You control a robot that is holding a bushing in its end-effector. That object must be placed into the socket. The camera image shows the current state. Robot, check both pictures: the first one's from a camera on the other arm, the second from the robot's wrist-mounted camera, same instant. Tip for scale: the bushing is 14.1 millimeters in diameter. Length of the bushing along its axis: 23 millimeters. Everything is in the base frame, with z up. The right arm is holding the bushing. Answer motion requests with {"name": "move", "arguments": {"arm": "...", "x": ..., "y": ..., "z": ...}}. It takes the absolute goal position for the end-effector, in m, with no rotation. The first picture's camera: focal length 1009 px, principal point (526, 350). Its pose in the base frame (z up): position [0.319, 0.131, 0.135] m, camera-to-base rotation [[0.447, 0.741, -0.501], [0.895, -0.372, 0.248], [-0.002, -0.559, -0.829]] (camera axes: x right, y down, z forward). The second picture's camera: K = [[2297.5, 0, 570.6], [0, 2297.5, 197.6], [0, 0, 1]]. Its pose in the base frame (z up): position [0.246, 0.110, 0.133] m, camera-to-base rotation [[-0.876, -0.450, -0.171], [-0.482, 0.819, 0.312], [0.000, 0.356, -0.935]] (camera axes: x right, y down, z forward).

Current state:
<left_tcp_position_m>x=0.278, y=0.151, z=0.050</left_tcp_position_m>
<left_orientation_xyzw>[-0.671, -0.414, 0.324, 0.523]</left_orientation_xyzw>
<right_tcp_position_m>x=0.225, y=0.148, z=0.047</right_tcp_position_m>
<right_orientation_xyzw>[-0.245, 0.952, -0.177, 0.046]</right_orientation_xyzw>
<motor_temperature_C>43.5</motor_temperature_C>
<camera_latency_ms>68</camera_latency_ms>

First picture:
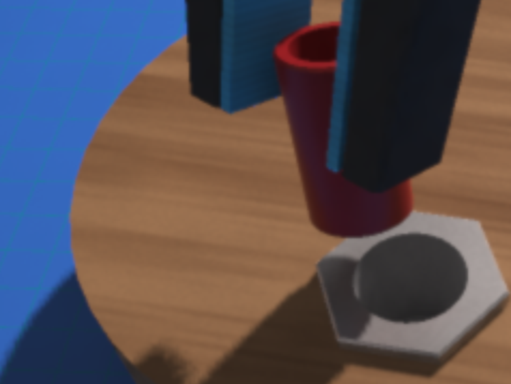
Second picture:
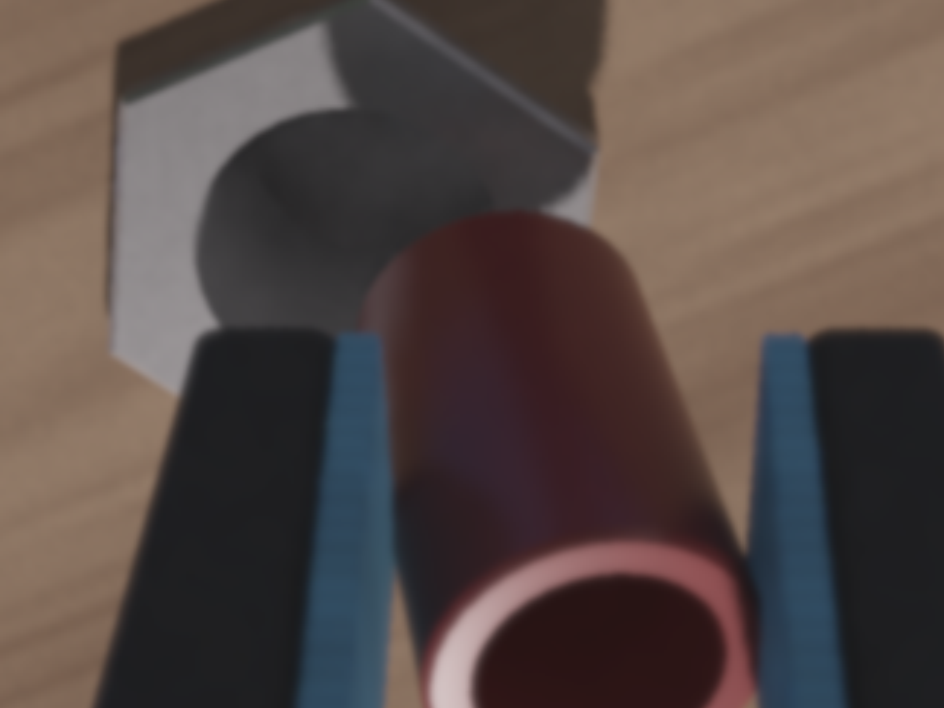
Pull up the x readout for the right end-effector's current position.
0.225

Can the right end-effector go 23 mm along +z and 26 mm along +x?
{"name": "move", "arguments": {"arm": "right", "x": 0.251, "y": 0.148, "z": 0.070}}

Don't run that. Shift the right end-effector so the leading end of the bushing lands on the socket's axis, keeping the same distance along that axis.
{"name": "move", "arguments": {"arm": "right", "x": 0.232, "y": 0.151, "z": 0.047}}
